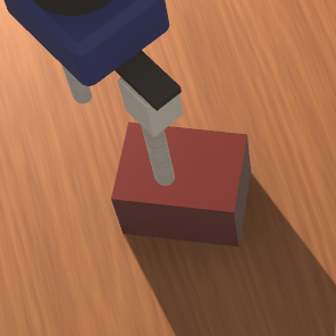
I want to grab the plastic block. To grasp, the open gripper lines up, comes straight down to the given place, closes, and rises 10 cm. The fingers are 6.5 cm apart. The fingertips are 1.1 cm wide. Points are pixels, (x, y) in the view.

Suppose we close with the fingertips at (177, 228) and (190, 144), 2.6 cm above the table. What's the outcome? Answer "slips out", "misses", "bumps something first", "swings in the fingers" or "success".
success
